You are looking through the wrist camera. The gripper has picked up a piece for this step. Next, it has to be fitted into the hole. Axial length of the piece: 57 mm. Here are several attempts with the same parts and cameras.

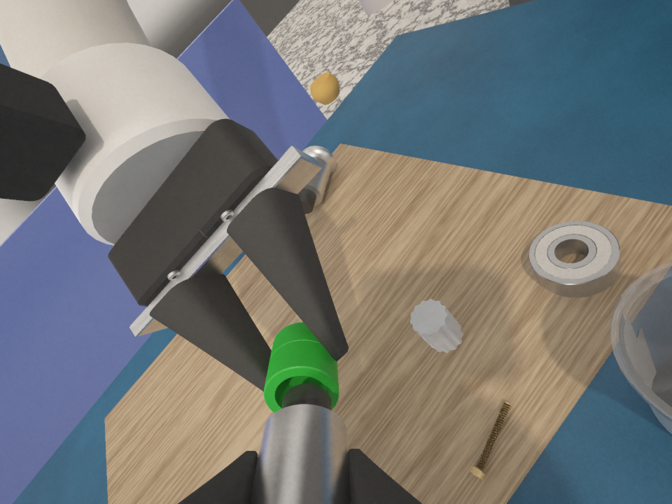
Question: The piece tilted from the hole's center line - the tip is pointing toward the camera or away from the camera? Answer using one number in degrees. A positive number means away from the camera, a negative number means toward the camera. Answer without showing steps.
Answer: -1
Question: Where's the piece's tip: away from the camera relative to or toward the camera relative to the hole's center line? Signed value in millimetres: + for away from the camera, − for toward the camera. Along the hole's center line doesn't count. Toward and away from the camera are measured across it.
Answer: -1.1
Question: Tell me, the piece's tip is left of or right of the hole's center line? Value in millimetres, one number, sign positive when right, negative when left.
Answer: +1.9
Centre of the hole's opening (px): (301, 395)

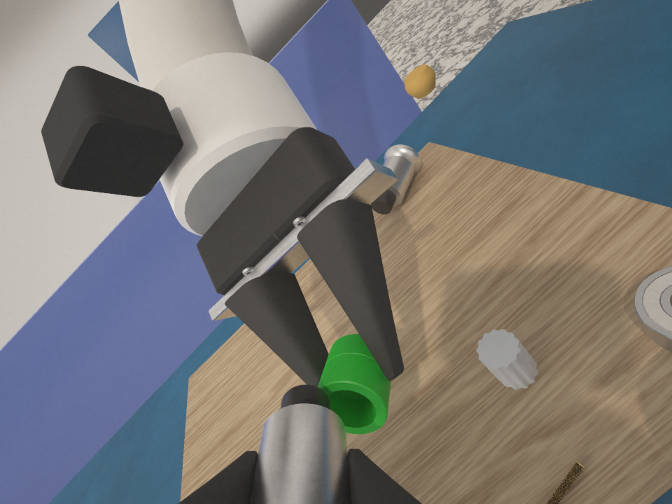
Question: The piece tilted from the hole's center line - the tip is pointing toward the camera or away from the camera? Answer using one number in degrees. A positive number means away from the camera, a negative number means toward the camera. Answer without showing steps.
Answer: +6
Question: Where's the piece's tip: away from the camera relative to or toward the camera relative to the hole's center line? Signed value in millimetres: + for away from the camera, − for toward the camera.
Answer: -2.2
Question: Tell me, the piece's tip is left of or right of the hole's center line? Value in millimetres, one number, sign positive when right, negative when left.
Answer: -14.6
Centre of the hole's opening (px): (349, 409)
